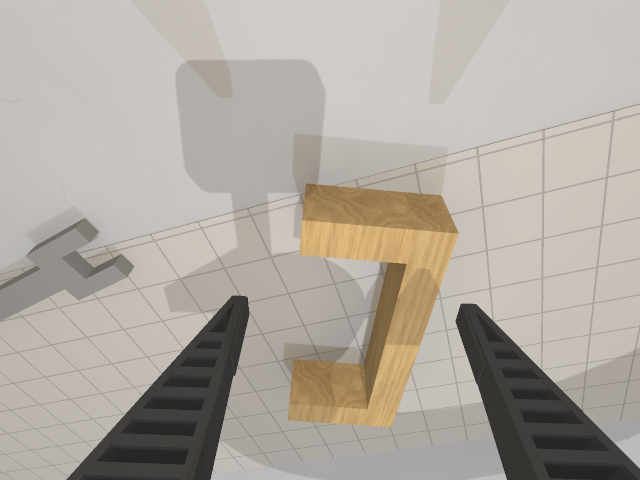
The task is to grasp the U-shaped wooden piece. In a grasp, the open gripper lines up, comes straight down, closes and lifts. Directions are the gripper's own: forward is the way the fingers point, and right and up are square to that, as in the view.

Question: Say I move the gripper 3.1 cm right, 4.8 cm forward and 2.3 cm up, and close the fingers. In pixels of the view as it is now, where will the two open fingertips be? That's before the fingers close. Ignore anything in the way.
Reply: [347, 173] and [520, 179]

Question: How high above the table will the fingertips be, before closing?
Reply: 1.6 cm

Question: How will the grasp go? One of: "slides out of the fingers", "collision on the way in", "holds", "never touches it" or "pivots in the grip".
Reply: never touches it
